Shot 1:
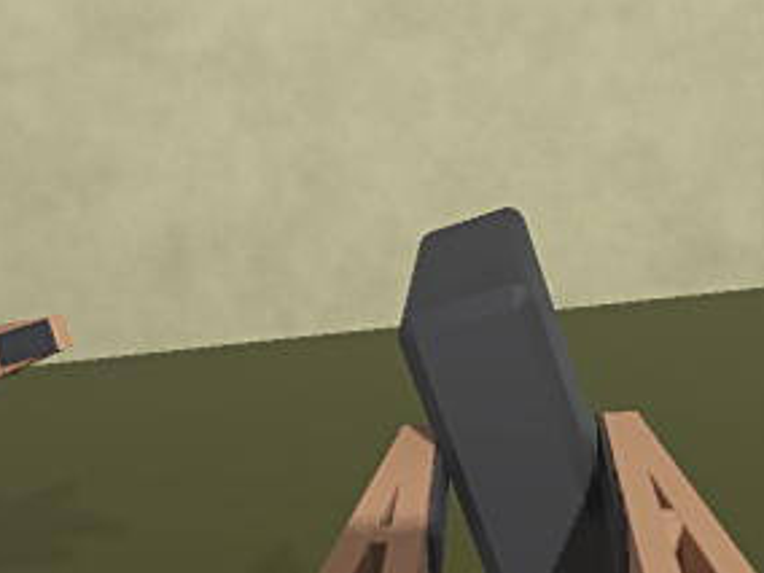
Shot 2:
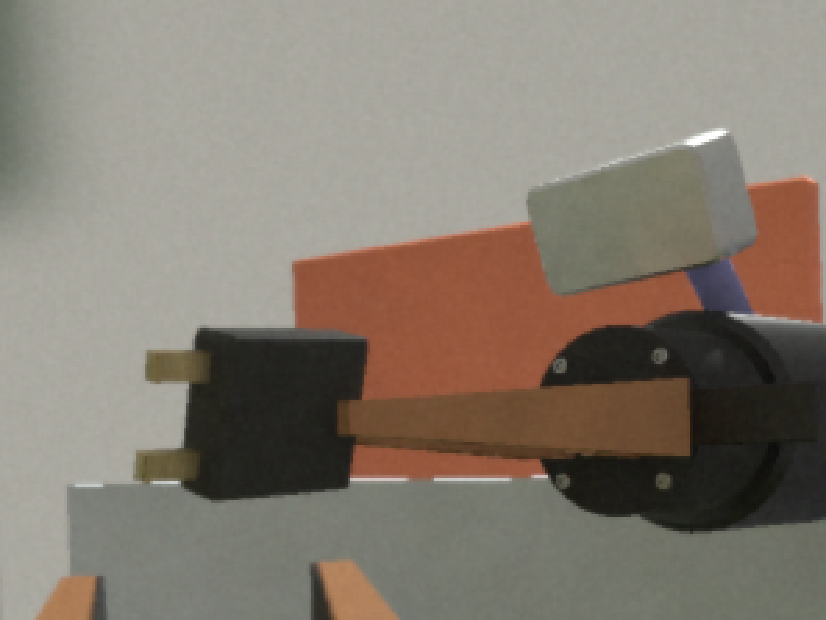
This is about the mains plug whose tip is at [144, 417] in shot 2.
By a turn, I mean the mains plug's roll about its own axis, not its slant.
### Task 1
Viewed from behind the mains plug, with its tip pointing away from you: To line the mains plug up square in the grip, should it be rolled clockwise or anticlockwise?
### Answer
clockwise
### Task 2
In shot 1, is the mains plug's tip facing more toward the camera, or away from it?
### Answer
away
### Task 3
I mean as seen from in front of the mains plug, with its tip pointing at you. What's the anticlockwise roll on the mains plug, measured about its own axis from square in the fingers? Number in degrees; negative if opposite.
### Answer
-15
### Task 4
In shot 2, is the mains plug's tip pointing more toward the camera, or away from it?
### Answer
toward
